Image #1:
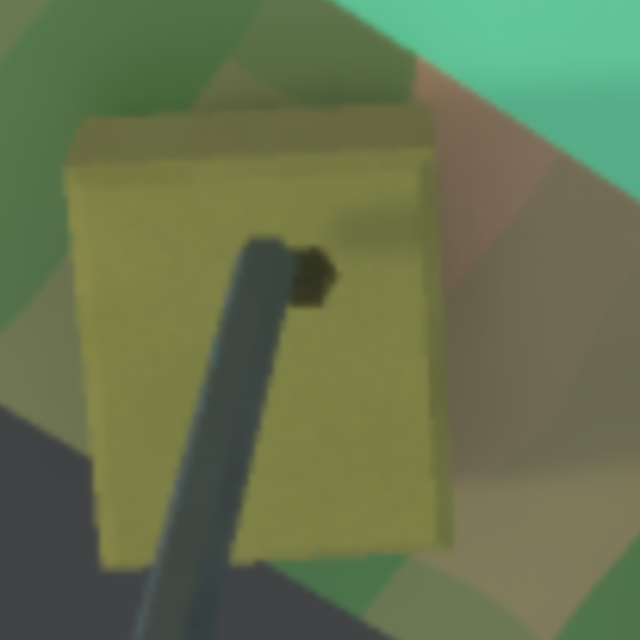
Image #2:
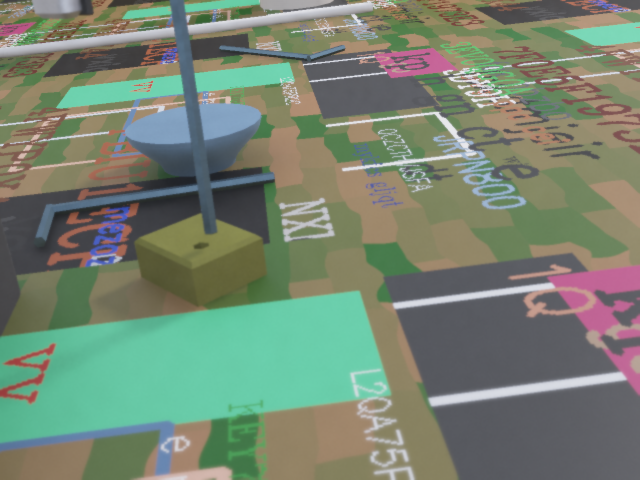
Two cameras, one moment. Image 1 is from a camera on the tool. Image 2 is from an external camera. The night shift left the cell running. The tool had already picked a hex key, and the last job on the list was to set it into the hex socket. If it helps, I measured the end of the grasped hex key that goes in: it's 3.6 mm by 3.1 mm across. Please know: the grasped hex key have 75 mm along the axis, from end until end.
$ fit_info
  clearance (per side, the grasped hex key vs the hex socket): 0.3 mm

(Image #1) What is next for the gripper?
Tilt the hex key's rear end 3° right and 6° closer to the camera, pivoting on its leading end. Move the hex key 2.3 mm right and 2.1 mm farther from the camera. Then guide it straight in.
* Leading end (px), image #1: (266, 258)
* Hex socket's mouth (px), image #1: (304, 277)
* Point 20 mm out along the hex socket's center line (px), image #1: (297, 400)
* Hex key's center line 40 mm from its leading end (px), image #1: (176, 623)
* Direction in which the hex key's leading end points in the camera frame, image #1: [0.02, -0.41, 0.91]
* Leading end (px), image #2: (211, 232)
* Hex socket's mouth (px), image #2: (200, 245)
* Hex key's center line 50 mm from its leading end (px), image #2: (180, 24)
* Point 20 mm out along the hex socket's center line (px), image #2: (188, 169)
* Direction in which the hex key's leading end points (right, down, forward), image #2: [0.10, 0.95, 0.30]
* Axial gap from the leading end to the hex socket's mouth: 3.4 mm
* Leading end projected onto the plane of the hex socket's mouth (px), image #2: (213, 245)
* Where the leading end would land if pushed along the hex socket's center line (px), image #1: (268, 240)
